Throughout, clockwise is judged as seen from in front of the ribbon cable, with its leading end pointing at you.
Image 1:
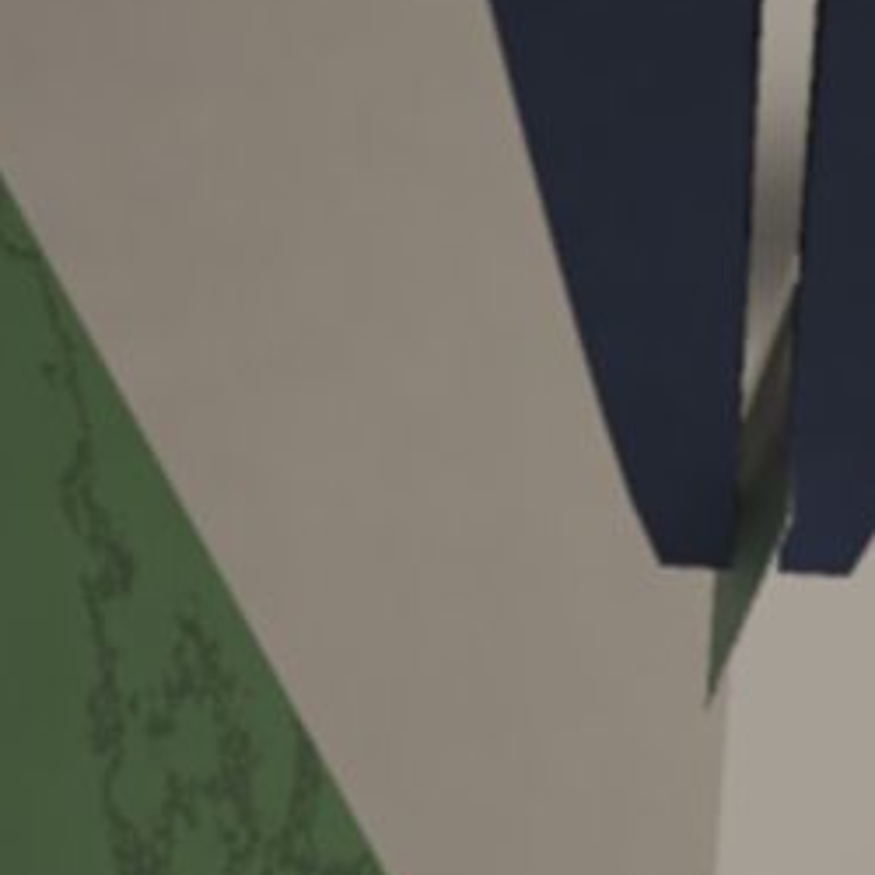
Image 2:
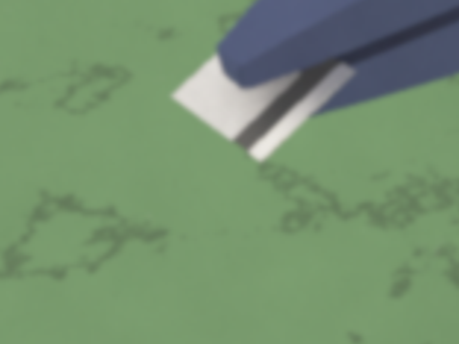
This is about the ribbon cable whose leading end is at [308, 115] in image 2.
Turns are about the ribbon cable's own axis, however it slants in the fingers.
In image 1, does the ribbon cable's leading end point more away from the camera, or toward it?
Away
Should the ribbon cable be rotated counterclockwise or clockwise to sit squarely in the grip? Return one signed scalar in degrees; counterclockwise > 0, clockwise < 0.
-13.2
